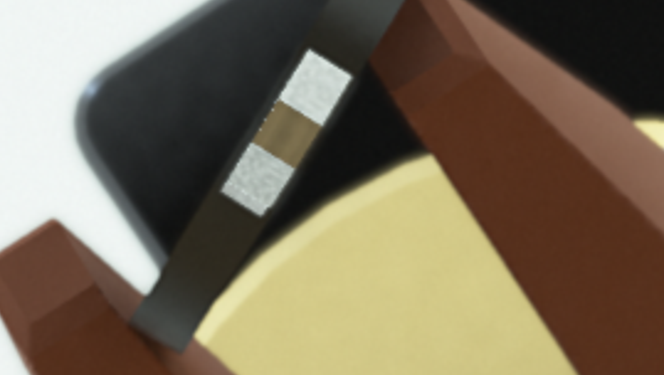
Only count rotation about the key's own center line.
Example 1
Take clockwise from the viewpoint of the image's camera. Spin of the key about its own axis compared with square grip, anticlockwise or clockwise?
Anticlockwise
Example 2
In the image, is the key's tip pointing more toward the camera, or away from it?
Toward
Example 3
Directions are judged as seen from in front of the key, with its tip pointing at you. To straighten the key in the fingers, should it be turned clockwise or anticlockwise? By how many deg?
Clockwise, 25°
